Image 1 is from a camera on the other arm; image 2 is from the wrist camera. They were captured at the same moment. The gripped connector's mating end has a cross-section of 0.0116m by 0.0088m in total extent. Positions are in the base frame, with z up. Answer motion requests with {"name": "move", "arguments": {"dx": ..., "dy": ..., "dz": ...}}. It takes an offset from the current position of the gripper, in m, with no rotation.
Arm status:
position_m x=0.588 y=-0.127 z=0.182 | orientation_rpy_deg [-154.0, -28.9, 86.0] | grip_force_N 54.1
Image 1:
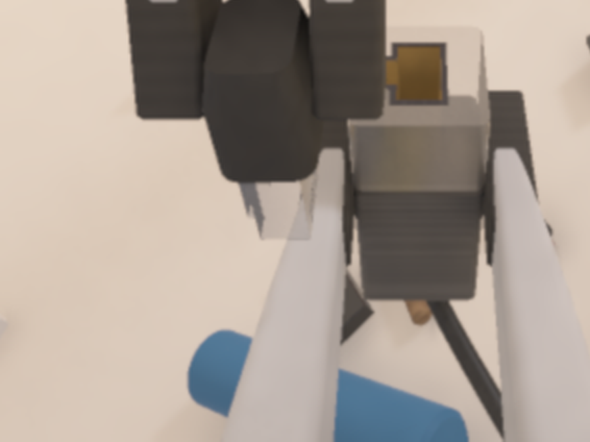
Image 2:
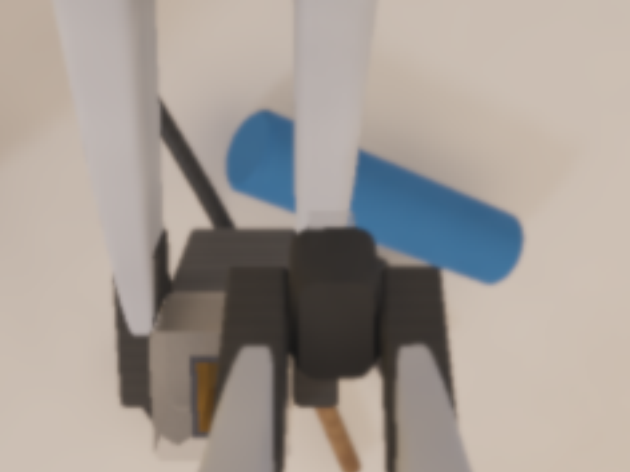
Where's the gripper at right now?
x=0.588 y=-0.127 z=0.182
